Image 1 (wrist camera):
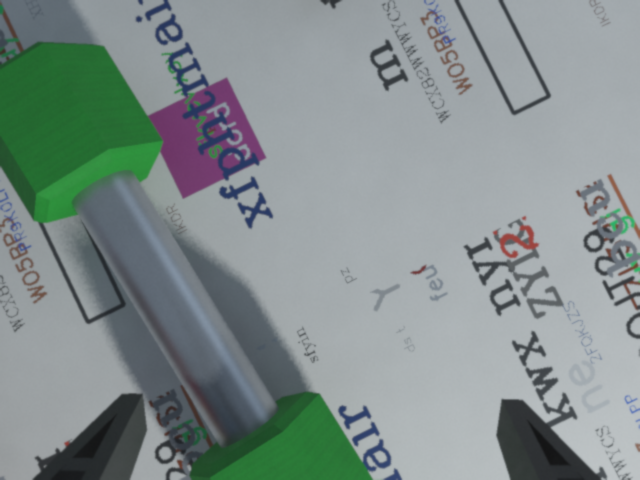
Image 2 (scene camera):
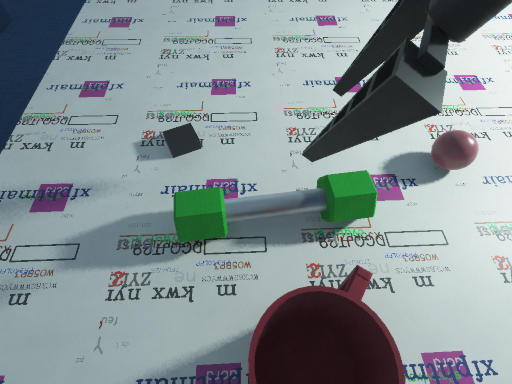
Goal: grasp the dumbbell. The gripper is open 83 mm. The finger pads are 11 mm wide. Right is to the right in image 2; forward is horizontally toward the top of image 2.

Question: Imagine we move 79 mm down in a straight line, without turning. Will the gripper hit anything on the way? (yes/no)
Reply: yes
